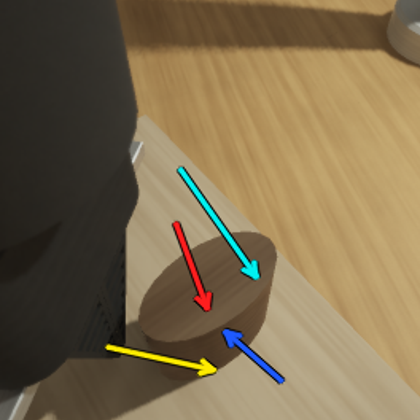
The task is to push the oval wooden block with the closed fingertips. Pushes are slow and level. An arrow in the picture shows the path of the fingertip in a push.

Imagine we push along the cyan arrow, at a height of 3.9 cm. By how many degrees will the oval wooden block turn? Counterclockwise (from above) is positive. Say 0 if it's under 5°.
-41
